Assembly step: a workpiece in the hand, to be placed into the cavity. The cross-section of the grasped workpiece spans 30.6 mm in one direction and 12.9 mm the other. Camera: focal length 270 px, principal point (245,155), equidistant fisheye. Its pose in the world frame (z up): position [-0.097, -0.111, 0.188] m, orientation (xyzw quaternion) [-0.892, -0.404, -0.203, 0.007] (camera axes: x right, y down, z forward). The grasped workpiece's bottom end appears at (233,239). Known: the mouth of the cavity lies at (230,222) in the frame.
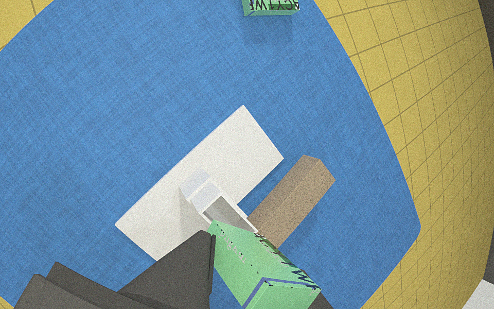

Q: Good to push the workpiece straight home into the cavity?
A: Not yet. Tilt the workpiece's rear end 7.4° to the left and 8.3° toward the top of the picture, pivoting on its leading end. Twist it 20.2° clockwise, as seen from its rear end. Move the workpiece 6 mm to the right and 2 mm toward the bottom of the picture. Then slide it straight in.
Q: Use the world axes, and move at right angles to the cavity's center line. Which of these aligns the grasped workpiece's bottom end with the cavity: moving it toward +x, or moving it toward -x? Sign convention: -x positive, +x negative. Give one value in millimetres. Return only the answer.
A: -6
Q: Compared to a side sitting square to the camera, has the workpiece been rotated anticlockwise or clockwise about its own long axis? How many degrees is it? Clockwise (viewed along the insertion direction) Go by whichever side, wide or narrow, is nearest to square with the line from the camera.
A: 25.8° anticlockwise
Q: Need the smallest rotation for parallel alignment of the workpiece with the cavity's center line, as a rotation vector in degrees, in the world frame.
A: [0, -11, 0]
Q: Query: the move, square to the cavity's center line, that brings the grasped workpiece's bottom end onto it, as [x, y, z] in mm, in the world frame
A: [6.0, 3.4, 0.0]
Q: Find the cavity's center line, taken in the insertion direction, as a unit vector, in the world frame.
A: [0.00, 0.00, -1.00]
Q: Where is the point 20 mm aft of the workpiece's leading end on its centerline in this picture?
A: (255,265)
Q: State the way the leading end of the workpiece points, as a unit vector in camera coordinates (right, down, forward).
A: [-0.48, -0.28, 0.83]
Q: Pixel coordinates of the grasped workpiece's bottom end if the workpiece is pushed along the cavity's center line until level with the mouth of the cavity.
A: (218,220)
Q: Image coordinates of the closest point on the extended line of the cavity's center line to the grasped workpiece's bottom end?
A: (246,242)
